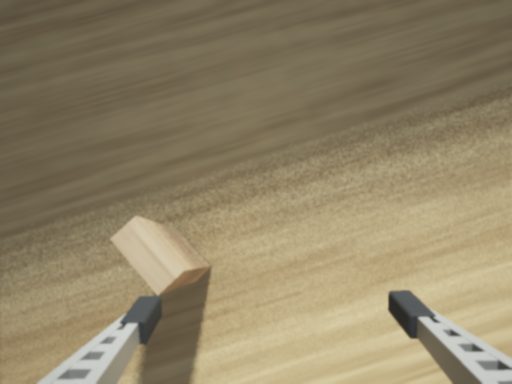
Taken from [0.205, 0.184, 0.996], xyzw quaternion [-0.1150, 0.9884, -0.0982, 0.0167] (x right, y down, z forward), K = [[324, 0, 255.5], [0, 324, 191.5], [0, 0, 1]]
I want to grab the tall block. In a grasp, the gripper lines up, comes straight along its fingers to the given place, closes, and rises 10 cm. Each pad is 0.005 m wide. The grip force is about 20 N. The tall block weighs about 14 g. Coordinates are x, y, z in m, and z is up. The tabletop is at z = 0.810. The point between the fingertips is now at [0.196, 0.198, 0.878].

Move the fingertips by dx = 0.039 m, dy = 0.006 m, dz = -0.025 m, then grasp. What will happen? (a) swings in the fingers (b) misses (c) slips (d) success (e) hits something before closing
c
